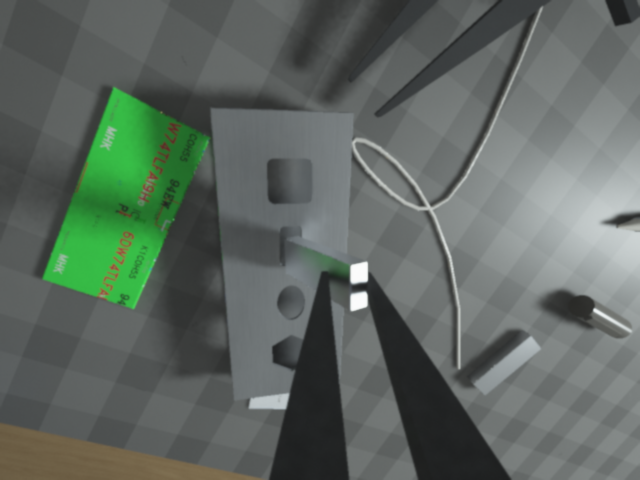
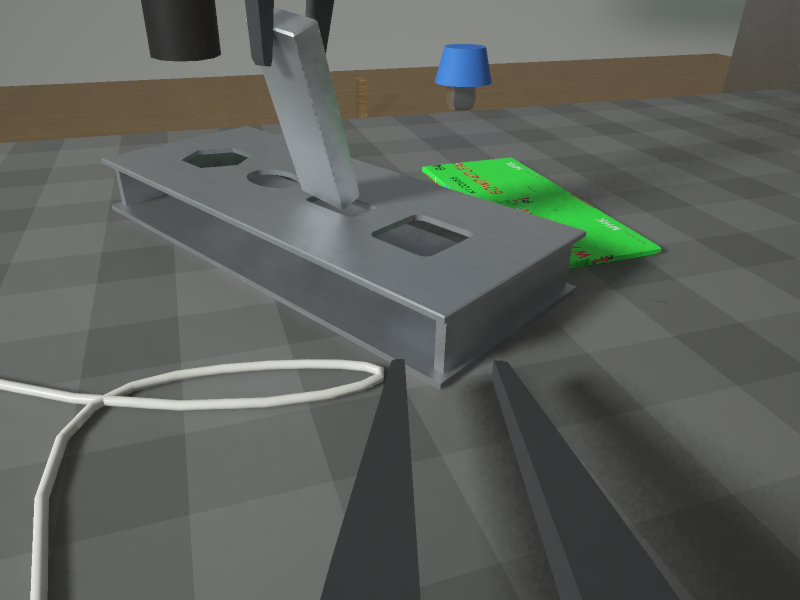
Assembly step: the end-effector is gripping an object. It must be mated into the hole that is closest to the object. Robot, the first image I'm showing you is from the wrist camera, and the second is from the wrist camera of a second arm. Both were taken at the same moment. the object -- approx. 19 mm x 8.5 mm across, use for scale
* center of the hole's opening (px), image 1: (290, 246)
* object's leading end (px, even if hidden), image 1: (291, 254)
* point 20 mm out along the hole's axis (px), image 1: (295, 260)
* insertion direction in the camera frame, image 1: [-0.19, -0.32, 0.93]
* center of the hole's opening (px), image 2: (340, 203)
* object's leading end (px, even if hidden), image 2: (331, 193)
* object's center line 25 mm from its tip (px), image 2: (311, 127)
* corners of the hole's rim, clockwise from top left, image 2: (304, 199), (330, 190), (377, 207), (351, 217)
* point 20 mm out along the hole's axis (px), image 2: (338, 140)
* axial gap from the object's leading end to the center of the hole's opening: 2.4 mm
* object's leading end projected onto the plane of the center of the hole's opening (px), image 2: (331, 200)
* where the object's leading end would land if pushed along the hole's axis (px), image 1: (291, 252)
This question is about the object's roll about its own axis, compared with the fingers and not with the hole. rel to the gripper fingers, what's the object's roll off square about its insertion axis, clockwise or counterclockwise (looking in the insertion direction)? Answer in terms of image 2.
counterclockwise
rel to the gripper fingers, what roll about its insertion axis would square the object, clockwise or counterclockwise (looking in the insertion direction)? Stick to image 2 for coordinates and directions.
clockwise
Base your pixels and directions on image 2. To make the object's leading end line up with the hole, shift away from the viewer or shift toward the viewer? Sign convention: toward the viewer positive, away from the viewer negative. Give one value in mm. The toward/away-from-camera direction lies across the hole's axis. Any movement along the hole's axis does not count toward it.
2.5
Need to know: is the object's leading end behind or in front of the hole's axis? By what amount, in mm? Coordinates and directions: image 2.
2.5 mm behind
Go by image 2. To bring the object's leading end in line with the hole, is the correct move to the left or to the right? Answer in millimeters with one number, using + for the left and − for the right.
-2.8
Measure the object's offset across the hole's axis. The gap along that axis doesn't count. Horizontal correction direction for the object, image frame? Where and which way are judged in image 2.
right
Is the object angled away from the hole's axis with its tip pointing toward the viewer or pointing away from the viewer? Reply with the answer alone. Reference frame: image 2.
away
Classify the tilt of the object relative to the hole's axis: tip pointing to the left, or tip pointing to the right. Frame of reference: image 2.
right
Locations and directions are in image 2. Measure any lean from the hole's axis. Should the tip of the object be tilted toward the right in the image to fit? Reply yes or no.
no
